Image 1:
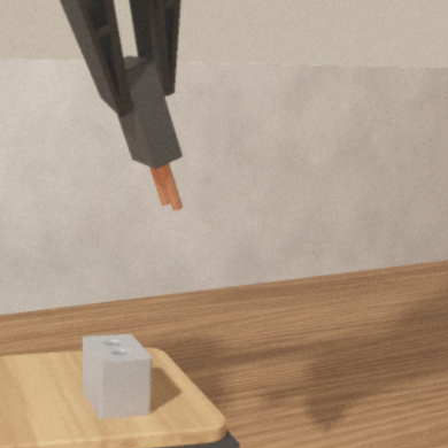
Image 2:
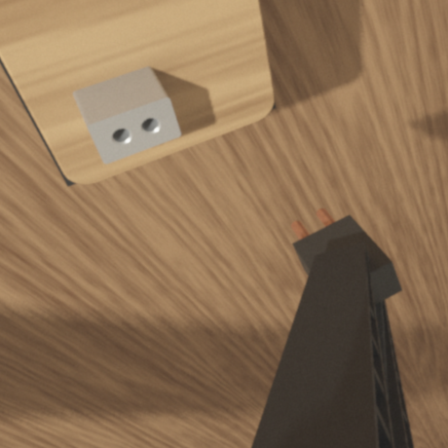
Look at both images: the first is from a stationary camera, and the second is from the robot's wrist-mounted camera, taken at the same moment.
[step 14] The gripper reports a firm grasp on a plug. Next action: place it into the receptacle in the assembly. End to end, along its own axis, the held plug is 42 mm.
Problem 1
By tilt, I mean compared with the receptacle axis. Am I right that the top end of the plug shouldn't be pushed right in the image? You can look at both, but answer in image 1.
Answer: No
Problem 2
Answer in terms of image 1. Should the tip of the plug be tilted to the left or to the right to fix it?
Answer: The tip should be tilted to the left.
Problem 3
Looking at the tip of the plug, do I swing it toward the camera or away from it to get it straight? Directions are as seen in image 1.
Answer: Toward
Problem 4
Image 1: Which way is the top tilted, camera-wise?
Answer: Toward the camera.
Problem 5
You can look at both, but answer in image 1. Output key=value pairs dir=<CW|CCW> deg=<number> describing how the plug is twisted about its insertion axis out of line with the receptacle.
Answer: dir=CCW deg=6.9
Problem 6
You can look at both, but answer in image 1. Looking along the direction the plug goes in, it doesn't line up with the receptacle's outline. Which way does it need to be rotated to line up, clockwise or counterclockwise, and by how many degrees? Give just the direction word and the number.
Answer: clockwise 6.9
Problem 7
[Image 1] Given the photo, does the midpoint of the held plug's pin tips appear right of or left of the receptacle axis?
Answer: Right
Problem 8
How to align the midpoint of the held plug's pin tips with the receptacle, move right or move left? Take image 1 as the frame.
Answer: Left
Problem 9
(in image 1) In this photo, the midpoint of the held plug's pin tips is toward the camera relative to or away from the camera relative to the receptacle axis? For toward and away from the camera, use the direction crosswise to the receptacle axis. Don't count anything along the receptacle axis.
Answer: Away
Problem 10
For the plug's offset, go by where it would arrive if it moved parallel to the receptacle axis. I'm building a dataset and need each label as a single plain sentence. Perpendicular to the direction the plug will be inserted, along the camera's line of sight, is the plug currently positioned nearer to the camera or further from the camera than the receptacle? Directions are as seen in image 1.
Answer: It is positioned further from the camera.
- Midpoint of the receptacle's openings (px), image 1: (116, 347)
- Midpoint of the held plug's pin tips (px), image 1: (172, 205)
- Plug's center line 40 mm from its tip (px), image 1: (129, 71)
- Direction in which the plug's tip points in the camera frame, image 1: [0.31, 0.79, 0.52]
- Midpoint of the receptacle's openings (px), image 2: (136, 131)
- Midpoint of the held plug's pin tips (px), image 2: (309, 219)
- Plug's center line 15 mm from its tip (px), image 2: (326, 242)
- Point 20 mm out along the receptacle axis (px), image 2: (160, 177)
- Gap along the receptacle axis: 32 mm
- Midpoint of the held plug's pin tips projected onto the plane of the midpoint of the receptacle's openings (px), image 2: (263, 152)
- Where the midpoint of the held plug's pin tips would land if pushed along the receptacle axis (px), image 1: (168, 309)
